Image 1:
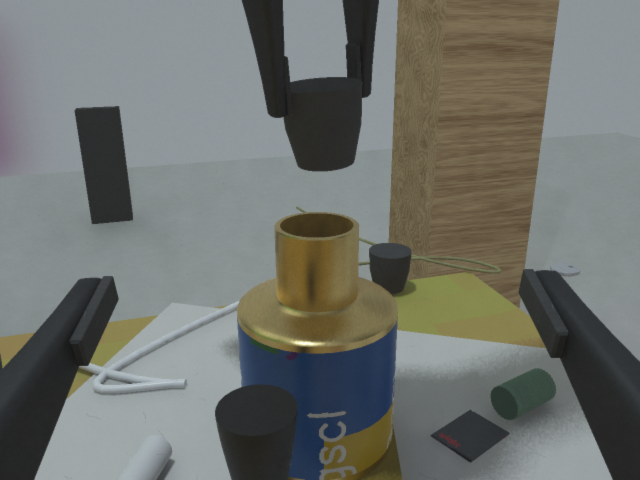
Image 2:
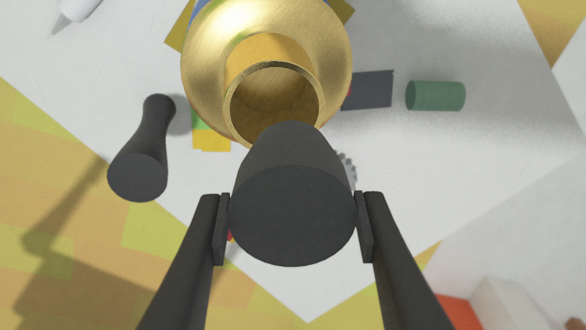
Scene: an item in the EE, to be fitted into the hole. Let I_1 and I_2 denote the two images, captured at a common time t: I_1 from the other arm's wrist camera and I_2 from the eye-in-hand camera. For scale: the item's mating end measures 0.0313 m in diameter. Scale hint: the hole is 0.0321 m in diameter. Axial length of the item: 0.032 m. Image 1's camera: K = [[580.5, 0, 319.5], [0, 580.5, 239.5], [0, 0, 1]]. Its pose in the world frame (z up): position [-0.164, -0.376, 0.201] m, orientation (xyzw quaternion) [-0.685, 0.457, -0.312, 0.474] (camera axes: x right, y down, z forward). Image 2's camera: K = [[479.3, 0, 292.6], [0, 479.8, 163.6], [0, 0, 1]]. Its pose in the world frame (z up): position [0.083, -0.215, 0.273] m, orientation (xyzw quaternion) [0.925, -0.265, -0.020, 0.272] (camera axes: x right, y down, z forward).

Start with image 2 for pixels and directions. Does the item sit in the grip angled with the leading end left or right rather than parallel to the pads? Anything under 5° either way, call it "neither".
neither

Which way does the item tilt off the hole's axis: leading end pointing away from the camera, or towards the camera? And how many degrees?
0.0°

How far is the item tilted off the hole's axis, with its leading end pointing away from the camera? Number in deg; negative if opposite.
0.0

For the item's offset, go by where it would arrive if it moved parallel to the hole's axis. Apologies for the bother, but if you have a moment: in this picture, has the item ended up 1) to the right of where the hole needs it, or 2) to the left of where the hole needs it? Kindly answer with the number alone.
1

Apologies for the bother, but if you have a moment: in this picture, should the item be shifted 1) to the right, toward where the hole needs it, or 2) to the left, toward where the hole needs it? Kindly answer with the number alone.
2

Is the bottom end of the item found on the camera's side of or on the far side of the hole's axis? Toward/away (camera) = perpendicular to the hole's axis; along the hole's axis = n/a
Far side

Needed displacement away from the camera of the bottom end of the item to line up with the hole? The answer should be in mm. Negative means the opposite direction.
-3

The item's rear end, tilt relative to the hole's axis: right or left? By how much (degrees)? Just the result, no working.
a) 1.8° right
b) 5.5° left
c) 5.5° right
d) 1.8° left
b

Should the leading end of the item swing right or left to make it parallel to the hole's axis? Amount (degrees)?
Left, 5.5°

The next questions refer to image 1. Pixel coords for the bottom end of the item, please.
(325,162)

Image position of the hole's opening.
(316,224)

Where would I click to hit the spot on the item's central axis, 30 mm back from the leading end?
(320,89)

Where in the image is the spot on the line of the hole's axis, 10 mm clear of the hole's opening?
(316,202)

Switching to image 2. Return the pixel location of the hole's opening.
(274,110)

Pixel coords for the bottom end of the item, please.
(291,154)

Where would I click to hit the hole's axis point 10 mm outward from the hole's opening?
(277,122)

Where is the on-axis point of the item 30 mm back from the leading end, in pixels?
(292,214)

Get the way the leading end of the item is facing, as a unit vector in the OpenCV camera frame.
[-0.01, -0.53, 0.85]

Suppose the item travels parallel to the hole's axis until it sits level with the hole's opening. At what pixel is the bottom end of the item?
(283,116)

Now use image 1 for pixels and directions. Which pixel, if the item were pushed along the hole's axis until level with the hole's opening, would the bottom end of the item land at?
(326,224)

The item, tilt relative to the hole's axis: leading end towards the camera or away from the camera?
Away

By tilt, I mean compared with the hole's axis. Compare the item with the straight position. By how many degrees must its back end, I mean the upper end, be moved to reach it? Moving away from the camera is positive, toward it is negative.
+3.9°

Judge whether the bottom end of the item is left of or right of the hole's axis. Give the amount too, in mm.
Right, 4 mm

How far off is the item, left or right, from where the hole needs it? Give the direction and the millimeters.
4 mm right
